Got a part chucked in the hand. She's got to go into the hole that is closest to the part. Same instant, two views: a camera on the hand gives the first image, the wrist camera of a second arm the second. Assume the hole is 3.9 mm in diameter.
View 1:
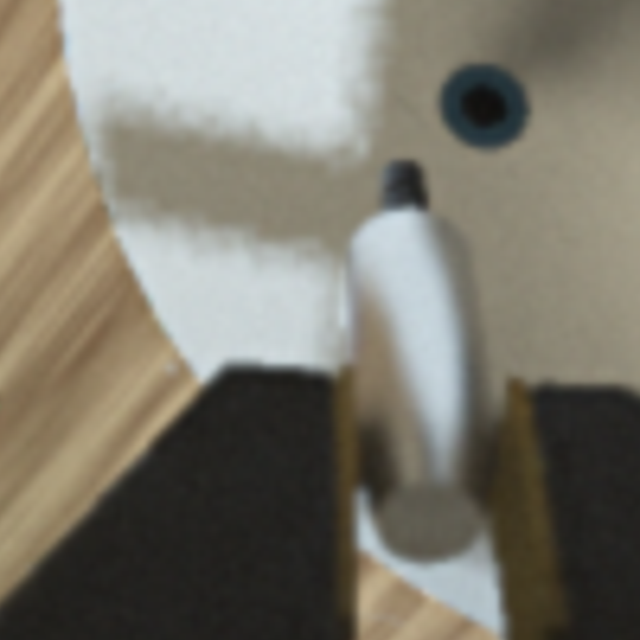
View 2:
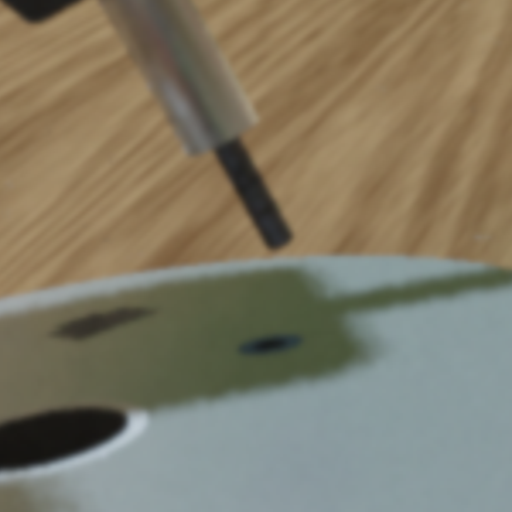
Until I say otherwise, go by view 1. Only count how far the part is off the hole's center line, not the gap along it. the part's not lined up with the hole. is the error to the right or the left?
to the left

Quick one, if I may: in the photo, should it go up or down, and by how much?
Up, 2 mm

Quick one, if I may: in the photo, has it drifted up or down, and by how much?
Down, 2 mm

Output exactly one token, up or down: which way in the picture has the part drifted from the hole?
down

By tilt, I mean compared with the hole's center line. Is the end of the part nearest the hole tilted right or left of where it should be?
left

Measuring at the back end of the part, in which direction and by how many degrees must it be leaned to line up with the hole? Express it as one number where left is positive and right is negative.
+18.4°

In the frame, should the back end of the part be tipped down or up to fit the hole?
up
